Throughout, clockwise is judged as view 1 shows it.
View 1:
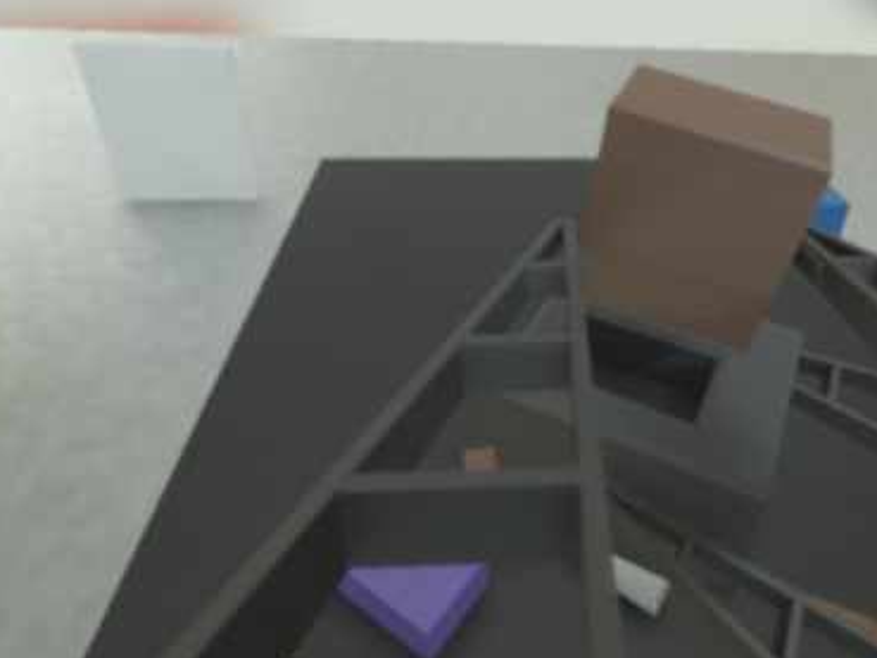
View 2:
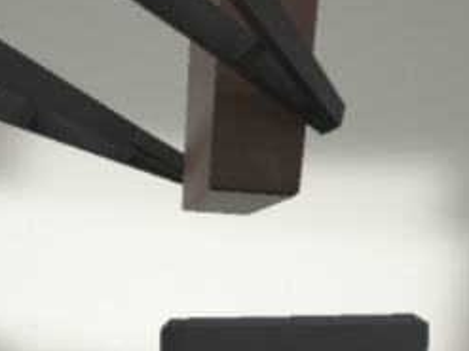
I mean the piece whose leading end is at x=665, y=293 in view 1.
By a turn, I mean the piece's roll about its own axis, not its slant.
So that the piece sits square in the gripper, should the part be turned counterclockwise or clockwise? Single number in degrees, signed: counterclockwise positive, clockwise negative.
21
